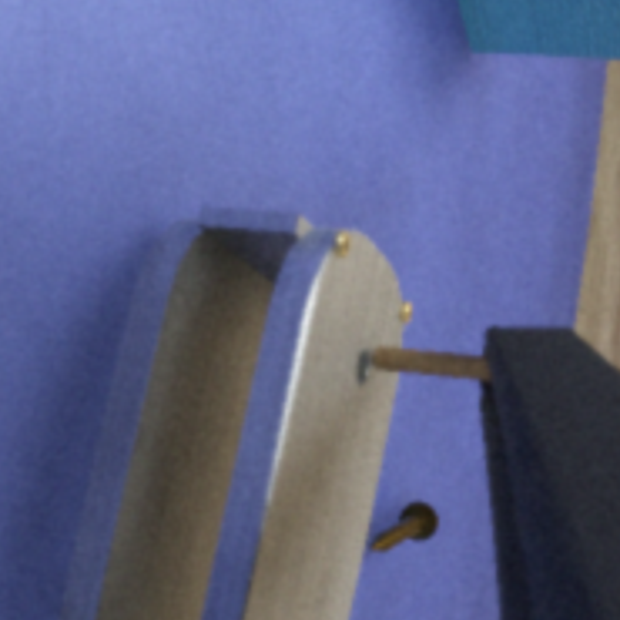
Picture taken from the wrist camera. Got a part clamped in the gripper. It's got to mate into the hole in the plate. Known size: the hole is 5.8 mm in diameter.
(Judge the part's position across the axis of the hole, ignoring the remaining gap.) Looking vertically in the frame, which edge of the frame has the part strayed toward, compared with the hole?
The top edge
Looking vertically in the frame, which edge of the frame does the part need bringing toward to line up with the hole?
The bottom edge
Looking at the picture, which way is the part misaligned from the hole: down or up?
Up
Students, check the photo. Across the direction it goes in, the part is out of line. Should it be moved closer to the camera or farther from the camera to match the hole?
Closer
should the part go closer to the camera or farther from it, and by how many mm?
closer to the camera, 5 mm
